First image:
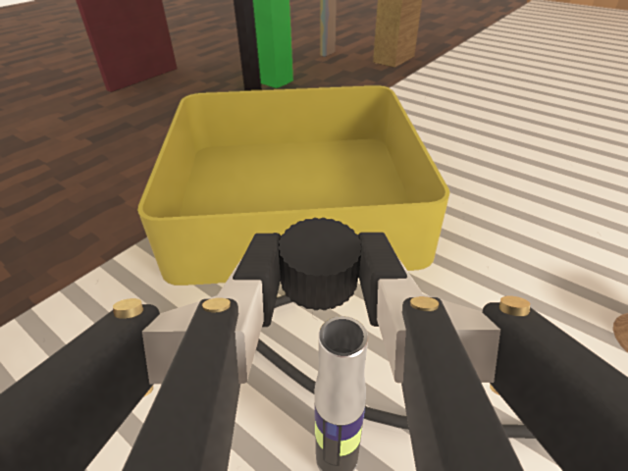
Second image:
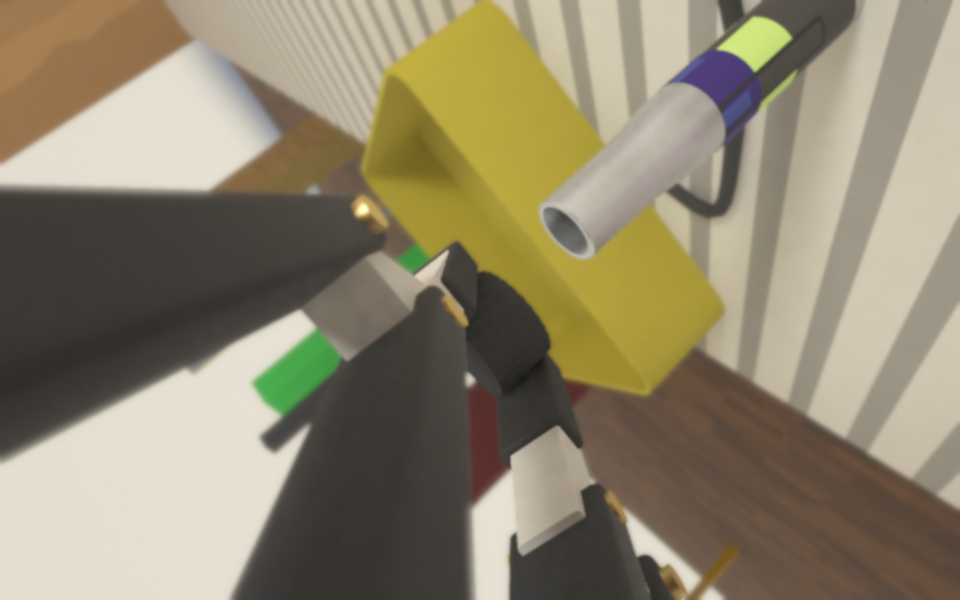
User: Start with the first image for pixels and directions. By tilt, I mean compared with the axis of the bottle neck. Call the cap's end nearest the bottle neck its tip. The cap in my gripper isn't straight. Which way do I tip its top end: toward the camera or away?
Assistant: Away from the camera.

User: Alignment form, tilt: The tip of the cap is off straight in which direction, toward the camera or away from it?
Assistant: The tip is off straight by 2° away from the camera.

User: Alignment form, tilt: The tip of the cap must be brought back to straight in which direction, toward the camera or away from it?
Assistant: The tip must be brought back 2° toward the camera.

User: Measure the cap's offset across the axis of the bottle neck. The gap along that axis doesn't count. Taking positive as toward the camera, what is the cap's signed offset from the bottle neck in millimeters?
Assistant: -7 mm

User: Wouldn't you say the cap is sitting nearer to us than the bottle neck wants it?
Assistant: No

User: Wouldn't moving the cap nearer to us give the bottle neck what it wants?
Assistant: Yes

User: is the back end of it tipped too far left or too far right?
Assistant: right

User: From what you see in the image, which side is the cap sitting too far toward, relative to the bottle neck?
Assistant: The left

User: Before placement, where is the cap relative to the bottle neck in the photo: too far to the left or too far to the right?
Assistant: It's too far to the left.
